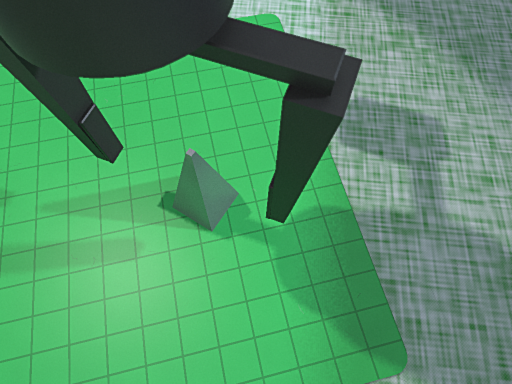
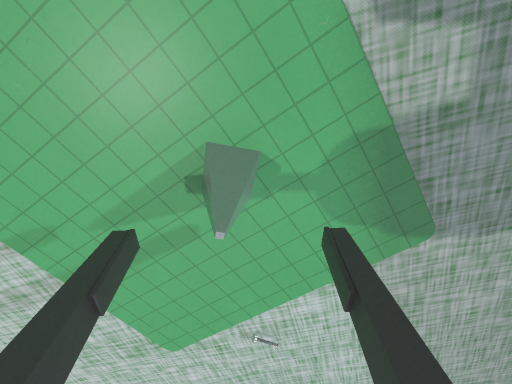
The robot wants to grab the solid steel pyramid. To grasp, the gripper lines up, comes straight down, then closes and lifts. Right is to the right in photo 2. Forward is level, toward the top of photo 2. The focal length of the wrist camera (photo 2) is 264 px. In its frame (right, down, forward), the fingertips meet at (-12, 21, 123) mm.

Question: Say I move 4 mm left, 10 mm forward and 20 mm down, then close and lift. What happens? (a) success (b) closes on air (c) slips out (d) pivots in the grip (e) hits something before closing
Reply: a
